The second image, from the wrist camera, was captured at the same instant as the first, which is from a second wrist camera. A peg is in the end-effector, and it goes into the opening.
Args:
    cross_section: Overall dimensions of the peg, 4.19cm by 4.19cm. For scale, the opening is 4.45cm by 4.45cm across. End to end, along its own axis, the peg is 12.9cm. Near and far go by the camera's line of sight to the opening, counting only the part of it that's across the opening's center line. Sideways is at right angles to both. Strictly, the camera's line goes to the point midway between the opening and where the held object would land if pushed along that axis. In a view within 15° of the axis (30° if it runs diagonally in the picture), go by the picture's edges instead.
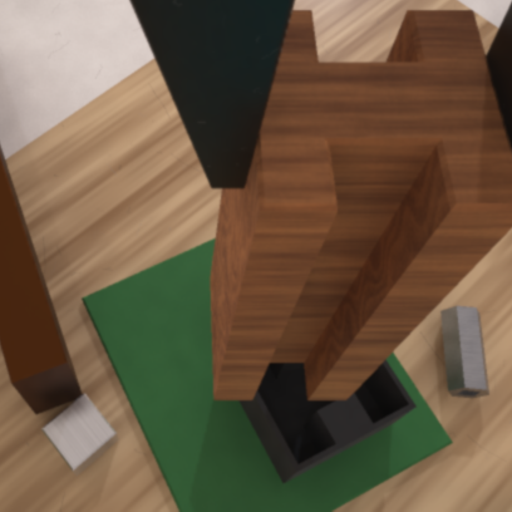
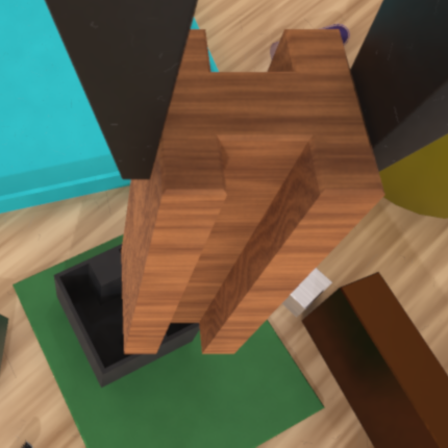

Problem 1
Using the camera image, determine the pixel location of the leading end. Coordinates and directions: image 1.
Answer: (274, 337)

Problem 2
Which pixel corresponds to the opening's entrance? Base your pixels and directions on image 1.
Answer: (319, 375)

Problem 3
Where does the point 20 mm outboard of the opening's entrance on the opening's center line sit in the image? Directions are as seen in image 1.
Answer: (331, 358)

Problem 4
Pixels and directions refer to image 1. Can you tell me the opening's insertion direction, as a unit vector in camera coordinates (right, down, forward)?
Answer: [0.00, 0.47, 0.88]

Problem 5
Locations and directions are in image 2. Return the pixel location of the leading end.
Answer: (174, 301)

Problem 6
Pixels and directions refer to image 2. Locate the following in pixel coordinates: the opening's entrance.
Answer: (127, 298)

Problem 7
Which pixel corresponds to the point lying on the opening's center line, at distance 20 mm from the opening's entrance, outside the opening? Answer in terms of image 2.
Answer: (130, 282)

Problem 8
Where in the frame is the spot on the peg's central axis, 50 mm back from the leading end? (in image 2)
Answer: (195, 252)

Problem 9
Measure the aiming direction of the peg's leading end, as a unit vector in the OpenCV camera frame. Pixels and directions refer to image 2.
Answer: [0.00, 0.47, 0.88]

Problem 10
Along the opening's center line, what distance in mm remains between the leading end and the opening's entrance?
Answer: 19 mm

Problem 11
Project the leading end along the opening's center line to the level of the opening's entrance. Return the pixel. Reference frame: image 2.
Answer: (168, 315)

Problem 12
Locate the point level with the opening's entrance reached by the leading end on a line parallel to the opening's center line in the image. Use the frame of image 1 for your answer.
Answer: (267, 354)

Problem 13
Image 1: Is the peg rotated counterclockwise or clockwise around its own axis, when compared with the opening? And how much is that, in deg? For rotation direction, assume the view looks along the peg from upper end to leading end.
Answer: clockwise, 26 deg

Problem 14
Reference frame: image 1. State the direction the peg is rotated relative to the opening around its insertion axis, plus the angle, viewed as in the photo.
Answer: clockwise, 26°

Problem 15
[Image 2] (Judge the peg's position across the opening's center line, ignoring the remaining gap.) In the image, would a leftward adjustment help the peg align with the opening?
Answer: Yes

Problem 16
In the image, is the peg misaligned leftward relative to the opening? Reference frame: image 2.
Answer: No
